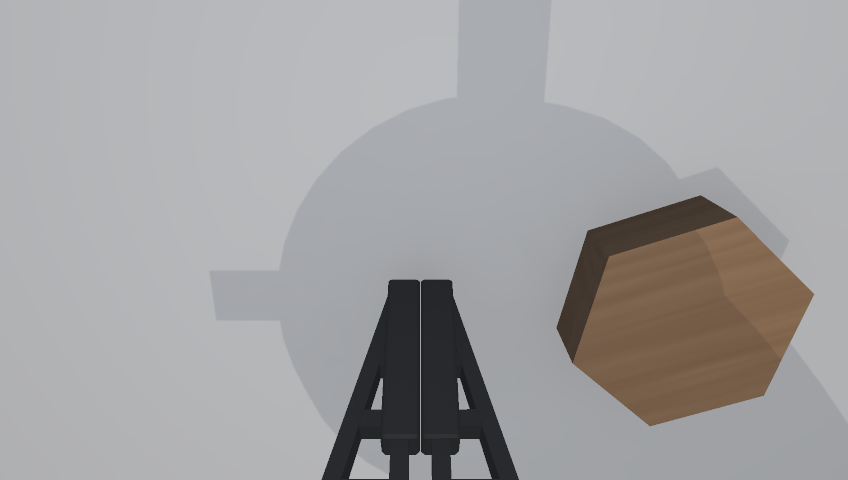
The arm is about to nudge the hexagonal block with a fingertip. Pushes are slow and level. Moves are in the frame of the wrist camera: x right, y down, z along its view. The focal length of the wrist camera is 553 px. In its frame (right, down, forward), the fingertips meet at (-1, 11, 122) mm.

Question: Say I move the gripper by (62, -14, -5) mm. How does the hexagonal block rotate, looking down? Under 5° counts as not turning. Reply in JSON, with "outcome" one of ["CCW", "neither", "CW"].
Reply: {"outcome": "CW"}

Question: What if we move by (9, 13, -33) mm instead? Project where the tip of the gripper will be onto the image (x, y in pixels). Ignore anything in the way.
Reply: (477, 388)
